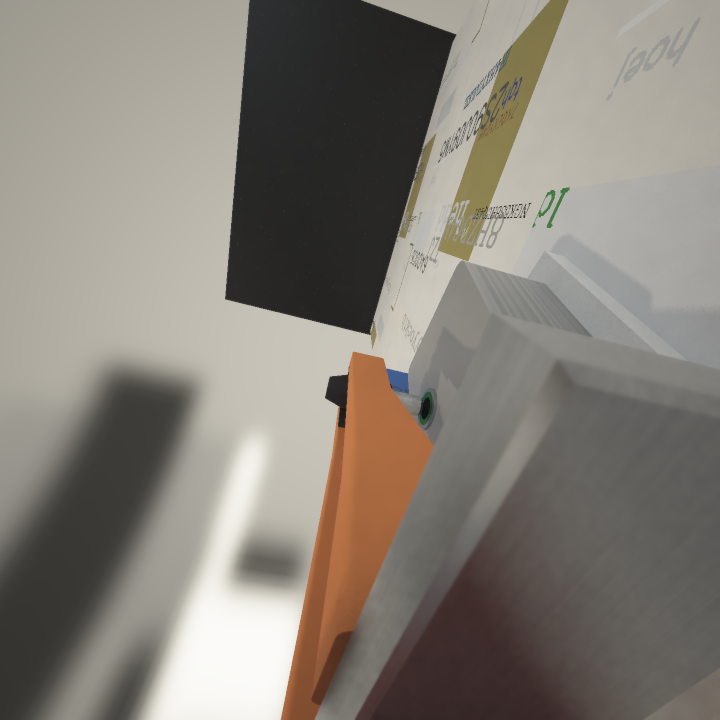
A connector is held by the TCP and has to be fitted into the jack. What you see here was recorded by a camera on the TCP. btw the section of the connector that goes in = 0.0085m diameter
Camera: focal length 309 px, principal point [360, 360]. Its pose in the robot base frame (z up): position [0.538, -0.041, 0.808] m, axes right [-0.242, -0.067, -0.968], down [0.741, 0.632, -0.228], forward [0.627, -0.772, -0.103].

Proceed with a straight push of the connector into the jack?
Yes. It's lined up and straight, so push it straight in.

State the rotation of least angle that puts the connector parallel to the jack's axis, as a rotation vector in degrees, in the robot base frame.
[0, -1, 0]

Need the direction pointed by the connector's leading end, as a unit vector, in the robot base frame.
[-0.01, 0.00, -1.00]

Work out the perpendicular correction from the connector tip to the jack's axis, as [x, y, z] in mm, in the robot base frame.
[0.0, 0.0, 0.0]
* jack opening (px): [425, 408]
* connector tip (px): [420, 407]
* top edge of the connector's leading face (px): [421, 399]
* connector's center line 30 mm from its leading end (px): [348, 391]
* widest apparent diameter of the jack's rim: 22 px
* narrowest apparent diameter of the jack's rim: 8 px
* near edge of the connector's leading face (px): [422, 407]
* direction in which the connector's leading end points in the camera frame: [0.97, 0.22, 0.10]
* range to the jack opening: 12.9 cm
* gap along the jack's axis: 2.3 mm
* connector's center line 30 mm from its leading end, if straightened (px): [348, 390]
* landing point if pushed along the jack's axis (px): [425, 408]
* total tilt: 1 deg
